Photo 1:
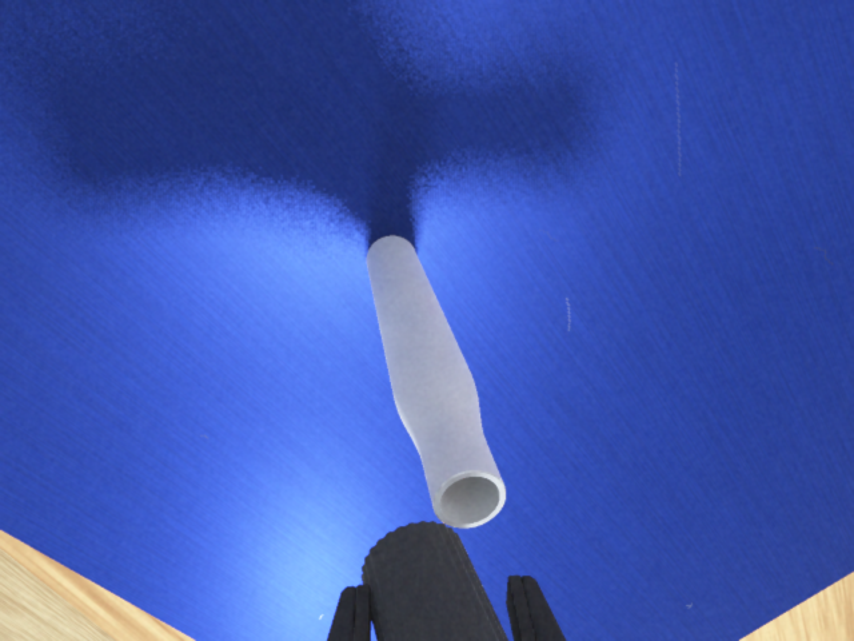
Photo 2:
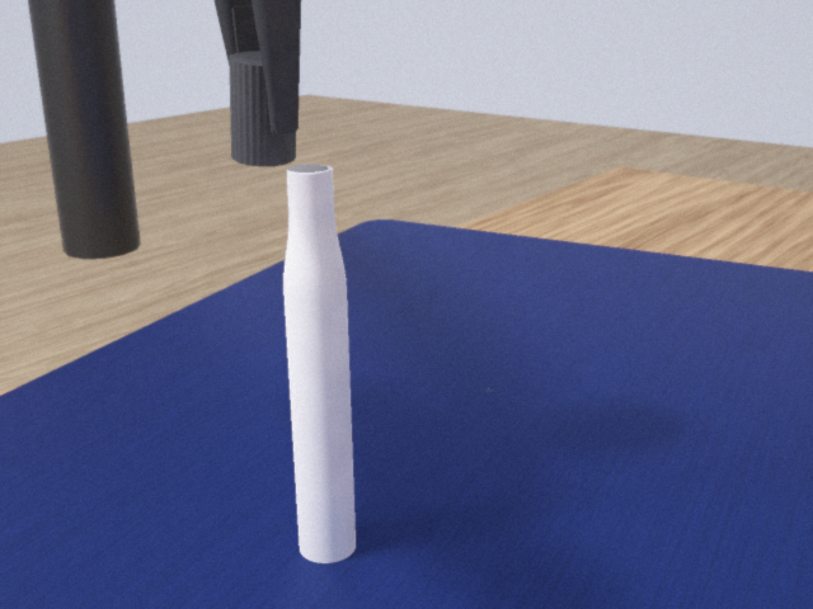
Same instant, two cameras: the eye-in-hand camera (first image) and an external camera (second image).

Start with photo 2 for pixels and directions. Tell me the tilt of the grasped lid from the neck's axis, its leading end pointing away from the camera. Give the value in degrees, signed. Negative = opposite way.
7.0
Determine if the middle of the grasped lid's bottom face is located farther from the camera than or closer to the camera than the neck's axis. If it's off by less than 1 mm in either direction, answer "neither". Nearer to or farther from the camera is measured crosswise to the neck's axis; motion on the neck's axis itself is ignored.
Farther
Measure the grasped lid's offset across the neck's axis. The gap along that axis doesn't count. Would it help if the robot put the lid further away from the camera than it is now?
No
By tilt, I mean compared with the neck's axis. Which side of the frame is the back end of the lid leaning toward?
Right
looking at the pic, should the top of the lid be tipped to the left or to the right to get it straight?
left
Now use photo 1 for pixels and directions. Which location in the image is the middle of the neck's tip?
(470, 500)
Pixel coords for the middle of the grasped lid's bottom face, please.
(413, 562)
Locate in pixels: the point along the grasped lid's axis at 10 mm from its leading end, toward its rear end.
(431, 614)
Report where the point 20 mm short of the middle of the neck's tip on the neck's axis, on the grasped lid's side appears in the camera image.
(505, 609)
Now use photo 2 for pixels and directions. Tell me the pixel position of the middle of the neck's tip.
(309, 168)
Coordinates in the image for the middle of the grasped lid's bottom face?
(263, 156)
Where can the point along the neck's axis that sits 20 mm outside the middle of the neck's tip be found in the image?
(305, 91)
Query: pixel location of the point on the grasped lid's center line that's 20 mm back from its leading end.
(263, 81)
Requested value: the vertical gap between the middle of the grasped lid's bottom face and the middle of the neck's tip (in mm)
2.4 mm
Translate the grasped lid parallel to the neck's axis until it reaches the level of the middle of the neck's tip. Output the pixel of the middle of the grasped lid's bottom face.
(264, 165)
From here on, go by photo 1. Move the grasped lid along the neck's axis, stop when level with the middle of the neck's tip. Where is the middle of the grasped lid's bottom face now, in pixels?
(411, 551)
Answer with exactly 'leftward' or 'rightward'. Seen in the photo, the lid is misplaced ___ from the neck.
leftward
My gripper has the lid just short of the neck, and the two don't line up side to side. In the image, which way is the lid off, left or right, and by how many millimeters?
Left, 11.2 mm
